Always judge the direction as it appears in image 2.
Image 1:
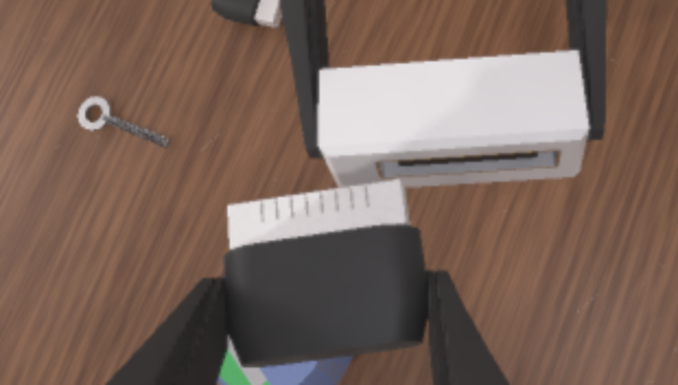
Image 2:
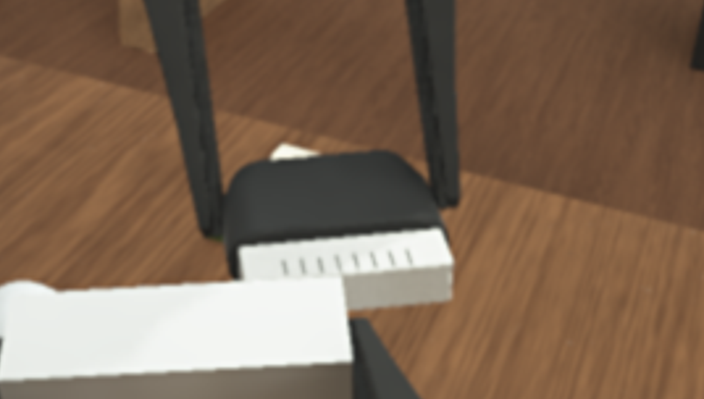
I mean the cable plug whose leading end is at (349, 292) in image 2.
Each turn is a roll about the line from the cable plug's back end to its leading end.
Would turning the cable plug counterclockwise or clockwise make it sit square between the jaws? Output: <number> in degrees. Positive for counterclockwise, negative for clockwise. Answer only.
7
